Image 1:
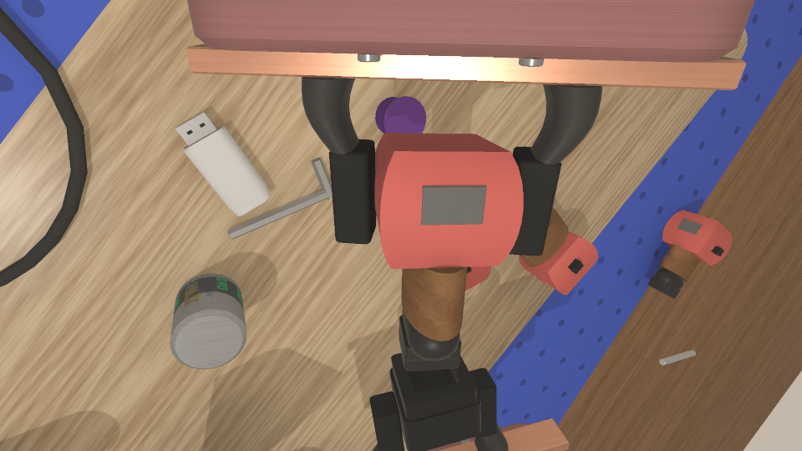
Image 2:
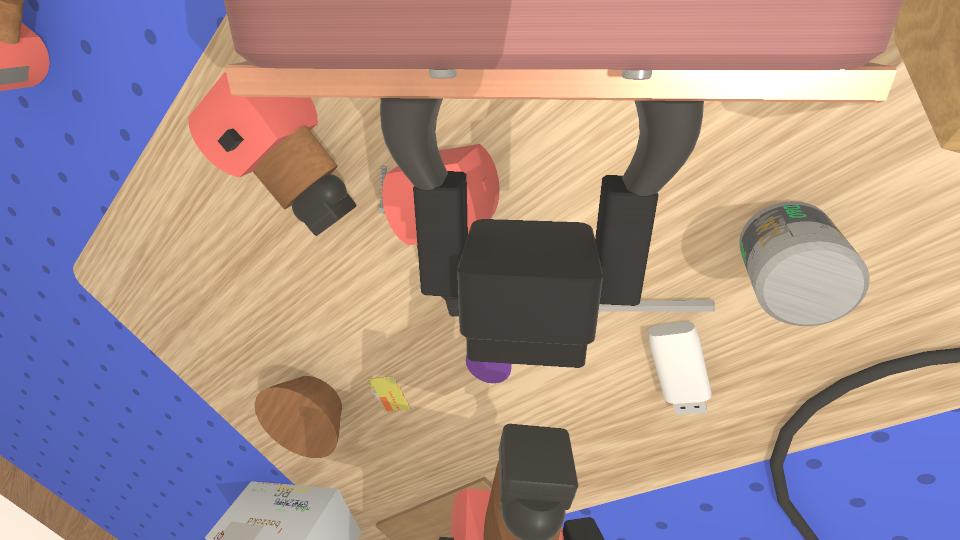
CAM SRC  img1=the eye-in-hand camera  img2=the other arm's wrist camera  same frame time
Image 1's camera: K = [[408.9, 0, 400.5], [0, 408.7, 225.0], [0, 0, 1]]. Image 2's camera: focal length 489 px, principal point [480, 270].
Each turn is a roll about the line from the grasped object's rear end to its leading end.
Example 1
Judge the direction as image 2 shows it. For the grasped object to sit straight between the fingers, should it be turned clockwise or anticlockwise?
anticlockwise
